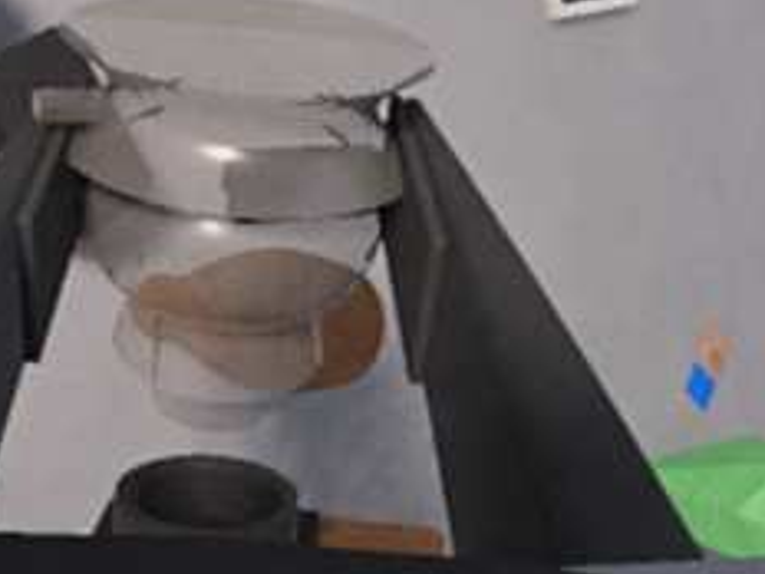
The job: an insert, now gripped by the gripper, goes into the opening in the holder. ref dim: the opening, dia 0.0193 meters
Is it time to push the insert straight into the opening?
No. Swing the insert's rear end 2.7 degrees left and 13.0 degrees away from the camera, pivoting on its tip. Shift the insert 7 mm towards the camera. Then slide it straight in.
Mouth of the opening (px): [207, 492]
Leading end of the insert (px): [211, 397]
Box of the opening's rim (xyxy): [136, 462, 278, 525]
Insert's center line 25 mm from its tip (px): [228, 234]
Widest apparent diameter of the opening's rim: 142 px
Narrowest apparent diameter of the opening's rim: 63 px
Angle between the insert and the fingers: 93.9 degrees
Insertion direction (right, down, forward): [-0.04, 0.99, 0.14]
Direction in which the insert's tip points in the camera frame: [-0.08, 0.93, 0.36]
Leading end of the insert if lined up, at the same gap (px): [210, 415]
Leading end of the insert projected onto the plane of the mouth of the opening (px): [208, 471]
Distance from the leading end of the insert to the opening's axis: 7 mm
